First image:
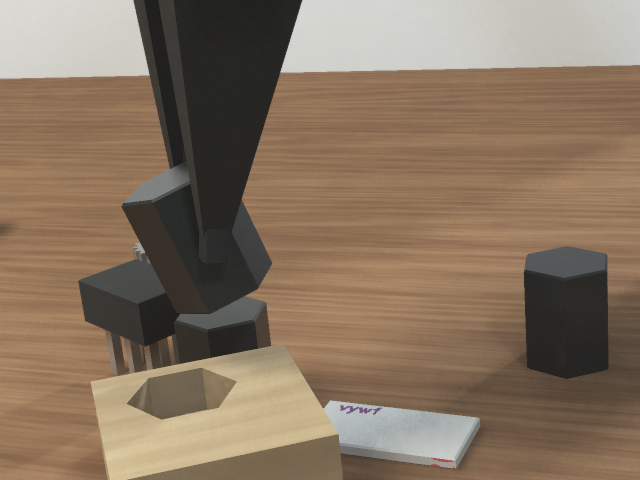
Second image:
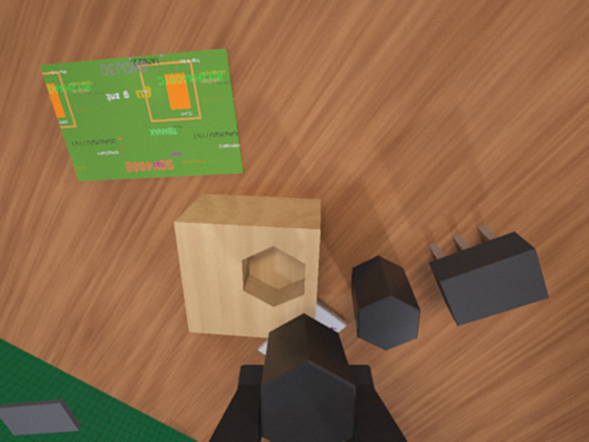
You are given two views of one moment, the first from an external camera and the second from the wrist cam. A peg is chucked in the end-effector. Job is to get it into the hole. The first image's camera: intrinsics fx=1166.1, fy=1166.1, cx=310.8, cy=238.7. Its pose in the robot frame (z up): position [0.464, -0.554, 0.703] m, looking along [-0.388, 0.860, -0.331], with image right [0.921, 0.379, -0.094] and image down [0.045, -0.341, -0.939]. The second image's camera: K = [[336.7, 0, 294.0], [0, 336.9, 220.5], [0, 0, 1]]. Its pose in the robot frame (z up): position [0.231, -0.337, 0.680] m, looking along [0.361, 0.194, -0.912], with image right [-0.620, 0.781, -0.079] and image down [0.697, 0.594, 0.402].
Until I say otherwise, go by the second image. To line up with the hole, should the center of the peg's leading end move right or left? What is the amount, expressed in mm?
Left, 16.5 mm
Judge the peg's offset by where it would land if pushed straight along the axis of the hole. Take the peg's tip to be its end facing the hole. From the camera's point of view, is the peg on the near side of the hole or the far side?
The far side.
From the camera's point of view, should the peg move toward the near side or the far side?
Toward the near side.
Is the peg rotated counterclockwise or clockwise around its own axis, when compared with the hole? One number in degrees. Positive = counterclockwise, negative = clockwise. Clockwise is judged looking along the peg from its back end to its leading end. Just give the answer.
1
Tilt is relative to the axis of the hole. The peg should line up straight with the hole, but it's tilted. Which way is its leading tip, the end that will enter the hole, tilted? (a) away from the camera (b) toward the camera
a
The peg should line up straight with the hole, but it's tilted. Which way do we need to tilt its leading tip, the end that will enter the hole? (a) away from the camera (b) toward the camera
b
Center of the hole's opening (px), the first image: [182, 392]
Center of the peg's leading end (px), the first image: [225, 289]
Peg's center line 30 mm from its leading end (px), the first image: [180, 198]
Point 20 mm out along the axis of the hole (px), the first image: [172, 327]
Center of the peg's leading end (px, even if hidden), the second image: [303, 350]
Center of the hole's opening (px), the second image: [273, 277]
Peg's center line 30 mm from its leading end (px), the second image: [307, 399]
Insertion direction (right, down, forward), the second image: [0.08, -0.40, 0.91]
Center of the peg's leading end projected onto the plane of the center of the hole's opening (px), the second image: [305, 313]
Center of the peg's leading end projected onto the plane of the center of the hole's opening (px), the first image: [234, 359]
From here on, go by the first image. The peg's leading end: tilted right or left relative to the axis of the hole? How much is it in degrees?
Right, 18°
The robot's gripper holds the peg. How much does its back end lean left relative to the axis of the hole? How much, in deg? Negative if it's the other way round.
18
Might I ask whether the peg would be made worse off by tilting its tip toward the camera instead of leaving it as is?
Yes
